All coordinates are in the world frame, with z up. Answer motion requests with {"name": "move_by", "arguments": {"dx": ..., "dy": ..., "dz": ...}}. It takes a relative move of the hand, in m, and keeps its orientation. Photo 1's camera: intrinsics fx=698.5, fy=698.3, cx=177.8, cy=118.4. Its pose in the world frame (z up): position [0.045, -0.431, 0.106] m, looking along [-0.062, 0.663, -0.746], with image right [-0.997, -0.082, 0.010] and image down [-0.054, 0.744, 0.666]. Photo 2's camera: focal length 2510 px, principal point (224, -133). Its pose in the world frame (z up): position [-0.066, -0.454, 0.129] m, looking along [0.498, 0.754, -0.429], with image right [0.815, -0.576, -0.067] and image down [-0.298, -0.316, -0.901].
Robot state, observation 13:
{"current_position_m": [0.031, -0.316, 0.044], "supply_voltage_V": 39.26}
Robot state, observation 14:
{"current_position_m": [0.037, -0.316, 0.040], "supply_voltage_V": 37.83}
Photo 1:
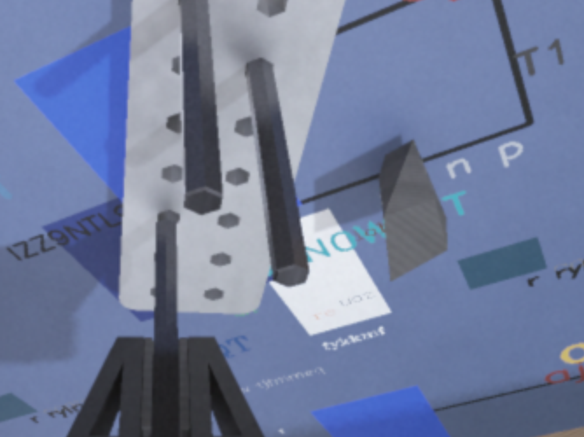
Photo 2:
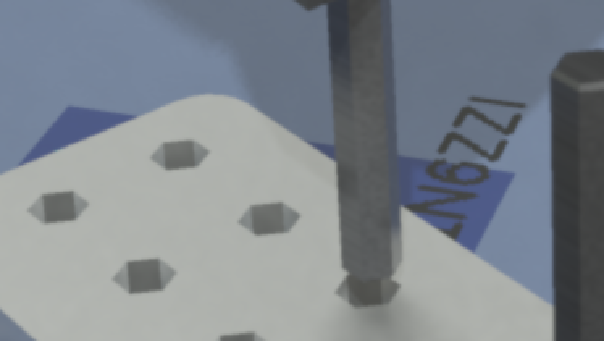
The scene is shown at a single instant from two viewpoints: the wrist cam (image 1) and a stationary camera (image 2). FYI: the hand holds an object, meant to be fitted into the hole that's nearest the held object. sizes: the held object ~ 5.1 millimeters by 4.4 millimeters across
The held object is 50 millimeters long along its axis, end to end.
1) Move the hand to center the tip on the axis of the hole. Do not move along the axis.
{"name": "move_by", "arguments": {"dx": -0.001, "dy": 0.000, "dz": 0.000}}

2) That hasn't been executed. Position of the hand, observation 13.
[0.031, -0.316, 0.044]

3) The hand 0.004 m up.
{"name": "move_by", "arguments": {"dx": 0.000, "dy": 0.000, "dz": 0.004}}

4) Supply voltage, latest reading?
37.83 V
